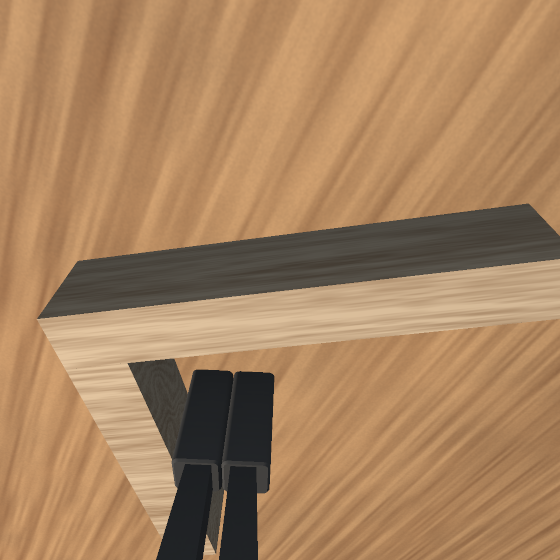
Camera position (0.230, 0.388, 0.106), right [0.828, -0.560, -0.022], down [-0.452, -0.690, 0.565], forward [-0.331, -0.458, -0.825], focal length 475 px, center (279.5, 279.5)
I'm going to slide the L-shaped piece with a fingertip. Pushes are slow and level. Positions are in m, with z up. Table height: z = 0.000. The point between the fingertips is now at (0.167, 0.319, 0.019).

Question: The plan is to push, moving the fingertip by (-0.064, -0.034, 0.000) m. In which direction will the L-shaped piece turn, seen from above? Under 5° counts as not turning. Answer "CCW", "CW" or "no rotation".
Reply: CW

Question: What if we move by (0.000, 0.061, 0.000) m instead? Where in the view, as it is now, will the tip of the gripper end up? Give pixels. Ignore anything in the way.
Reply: (53, 208)

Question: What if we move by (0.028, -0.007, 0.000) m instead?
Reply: (339, 359)

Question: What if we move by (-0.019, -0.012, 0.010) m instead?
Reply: (200, 464)
